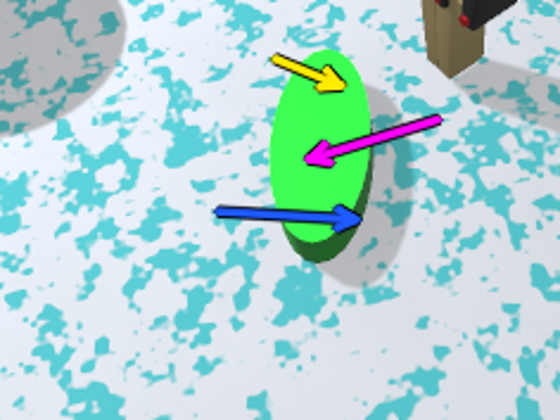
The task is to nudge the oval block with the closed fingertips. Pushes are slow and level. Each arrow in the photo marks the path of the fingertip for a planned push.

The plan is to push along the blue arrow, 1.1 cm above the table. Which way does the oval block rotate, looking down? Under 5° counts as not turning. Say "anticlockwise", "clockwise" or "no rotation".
anticlockwise
